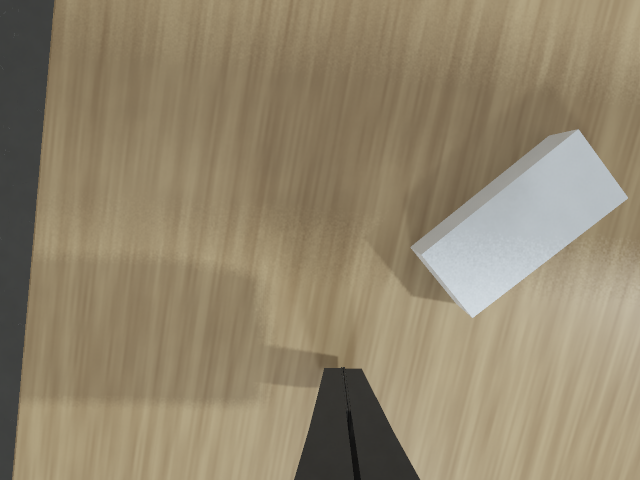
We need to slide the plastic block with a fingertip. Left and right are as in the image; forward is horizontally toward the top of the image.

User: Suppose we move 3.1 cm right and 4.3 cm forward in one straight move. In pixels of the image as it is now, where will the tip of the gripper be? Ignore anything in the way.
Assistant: (426, 273)

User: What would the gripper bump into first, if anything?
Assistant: The plastic block

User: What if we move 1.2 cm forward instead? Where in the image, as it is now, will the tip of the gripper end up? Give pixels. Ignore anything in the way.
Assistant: (342, 352)

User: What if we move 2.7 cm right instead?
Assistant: (413, 383)
